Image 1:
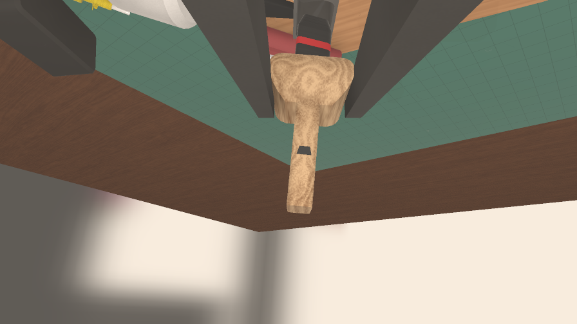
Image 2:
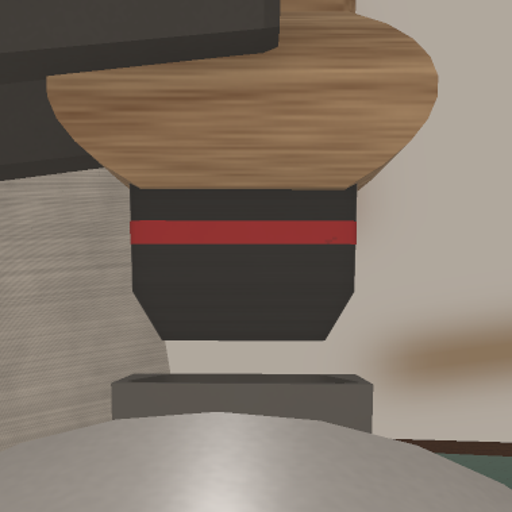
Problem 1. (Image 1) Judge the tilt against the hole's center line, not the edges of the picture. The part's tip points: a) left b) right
b
